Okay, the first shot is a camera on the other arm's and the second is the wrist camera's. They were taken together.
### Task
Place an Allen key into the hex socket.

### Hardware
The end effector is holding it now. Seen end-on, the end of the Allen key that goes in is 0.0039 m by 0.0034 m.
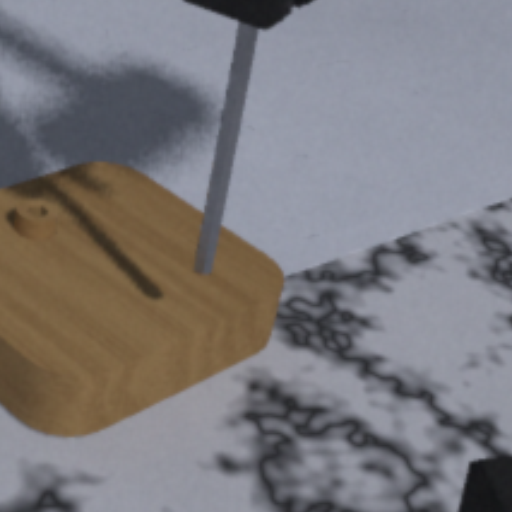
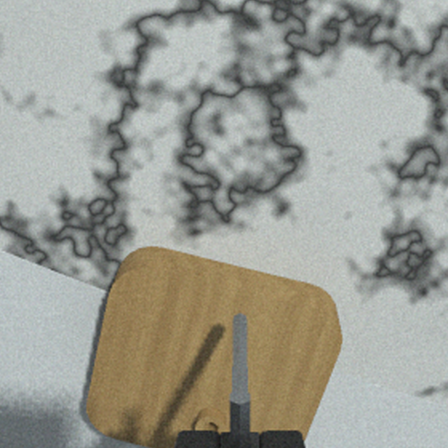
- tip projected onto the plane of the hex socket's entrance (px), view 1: [193, 312]
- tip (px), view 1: [202, 270]
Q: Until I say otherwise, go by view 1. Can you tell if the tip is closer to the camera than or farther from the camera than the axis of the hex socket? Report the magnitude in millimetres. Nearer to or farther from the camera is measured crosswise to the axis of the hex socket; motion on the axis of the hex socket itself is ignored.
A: closer, 28.2 mm
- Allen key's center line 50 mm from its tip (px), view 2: [240, 444]
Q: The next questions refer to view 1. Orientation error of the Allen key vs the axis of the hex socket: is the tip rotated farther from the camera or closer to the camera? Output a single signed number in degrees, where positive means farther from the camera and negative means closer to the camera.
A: 1
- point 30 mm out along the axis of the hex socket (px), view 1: [54, 82]
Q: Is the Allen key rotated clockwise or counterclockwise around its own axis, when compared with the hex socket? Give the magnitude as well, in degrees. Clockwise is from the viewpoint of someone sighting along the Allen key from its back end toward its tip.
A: Hard to tell from this view: probably between 11° counterclockwise and 41° counterclockwise. A closer look or another angle would help.
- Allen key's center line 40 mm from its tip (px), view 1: [238, 80]
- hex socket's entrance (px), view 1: [37, 210]
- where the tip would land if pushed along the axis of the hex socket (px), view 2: [240, 300]
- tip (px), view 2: [240, 319]
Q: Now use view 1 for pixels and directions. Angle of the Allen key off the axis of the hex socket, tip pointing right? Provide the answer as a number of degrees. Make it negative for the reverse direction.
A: 1
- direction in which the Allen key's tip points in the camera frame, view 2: [0.00, -0.32, 0.95]
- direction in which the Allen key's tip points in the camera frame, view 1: [-0.11, 0.90, 0.43]
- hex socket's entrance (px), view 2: [210, 428]
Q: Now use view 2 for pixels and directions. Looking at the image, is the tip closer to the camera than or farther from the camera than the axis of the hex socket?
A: closer
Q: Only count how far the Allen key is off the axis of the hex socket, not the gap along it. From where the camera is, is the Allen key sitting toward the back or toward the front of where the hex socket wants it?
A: front
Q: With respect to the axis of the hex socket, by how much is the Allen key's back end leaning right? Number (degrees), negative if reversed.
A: 1
